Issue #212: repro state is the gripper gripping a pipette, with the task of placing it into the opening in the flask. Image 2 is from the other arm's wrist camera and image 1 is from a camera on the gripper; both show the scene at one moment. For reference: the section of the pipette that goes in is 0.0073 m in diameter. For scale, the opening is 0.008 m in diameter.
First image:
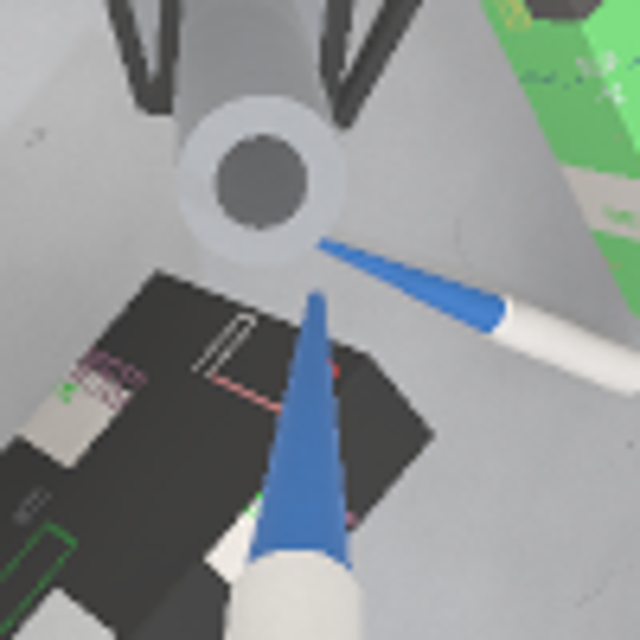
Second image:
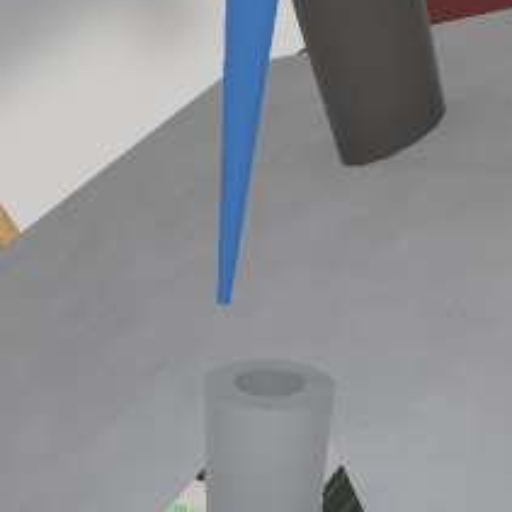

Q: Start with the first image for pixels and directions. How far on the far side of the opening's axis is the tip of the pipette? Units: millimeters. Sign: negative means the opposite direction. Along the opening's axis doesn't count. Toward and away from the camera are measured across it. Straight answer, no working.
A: 8.6
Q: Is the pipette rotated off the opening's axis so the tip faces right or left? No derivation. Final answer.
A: right
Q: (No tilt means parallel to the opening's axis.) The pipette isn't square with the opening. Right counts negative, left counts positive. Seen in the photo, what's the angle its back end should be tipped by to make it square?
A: -6°
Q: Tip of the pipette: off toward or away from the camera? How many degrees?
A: Toward, 2°
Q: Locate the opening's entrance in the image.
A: (261, 182)
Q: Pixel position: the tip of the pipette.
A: (316, 298)
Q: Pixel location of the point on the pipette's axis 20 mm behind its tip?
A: (308, 409)
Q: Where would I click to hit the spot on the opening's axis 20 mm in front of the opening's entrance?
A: (273, 265)
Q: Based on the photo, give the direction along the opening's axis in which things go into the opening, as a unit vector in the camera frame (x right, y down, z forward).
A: [-0.01, -0.58, 0.82]
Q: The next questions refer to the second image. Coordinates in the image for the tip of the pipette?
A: (223, 303)
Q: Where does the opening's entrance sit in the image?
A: (269, 382)
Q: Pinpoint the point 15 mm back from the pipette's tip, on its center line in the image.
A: (238, 148)
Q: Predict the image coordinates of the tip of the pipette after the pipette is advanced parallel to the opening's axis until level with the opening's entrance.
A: (223, 358)
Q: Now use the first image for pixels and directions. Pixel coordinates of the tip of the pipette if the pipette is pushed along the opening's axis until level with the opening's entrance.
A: (311, 272)
